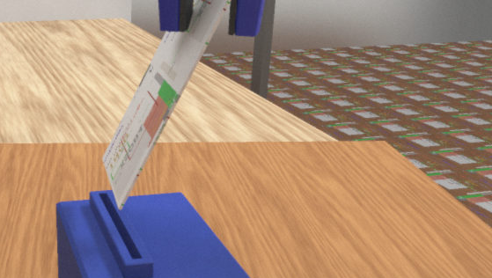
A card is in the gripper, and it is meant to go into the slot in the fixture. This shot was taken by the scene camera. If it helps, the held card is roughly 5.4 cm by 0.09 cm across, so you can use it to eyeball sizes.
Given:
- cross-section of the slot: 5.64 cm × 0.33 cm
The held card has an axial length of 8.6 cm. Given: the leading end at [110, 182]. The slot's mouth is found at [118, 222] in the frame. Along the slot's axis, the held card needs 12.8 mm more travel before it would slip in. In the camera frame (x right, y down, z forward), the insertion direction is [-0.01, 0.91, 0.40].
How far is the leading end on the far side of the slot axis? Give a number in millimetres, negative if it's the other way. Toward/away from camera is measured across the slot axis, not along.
6.0

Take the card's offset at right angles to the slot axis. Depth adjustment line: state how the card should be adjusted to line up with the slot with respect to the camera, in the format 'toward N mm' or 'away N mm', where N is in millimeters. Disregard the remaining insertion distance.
toward 6.0 mm

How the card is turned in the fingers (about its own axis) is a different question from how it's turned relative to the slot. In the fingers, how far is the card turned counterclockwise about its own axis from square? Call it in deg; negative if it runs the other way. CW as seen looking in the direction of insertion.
27

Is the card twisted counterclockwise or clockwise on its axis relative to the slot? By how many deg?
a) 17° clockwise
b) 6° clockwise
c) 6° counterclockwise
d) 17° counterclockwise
b

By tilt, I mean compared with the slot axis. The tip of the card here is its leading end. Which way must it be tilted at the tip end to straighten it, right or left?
right

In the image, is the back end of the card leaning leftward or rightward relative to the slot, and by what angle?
Rightward, 26°

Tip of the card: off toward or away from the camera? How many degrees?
Toward, 5°

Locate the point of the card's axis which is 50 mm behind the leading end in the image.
[177, 51]

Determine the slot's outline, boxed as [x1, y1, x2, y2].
[98, 192, 142, 259]

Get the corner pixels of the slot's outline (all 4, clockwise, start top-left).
[98, 193], [106, 192], [142, 258], [132, 259]

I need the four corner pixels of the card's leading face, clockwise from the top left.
[102, 159], [104, 160], [120, 209], [117, 207]

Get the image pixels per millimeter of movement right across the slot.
2.9

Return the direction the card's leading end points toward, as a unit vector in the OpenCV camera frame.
[-0.45, 0.85, 0.28]

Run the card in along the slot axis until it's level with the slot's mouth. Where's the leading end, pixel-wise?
[110, 215]

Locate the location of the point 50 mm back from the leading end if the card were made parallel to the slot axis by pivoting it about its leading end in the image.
[110, 36]
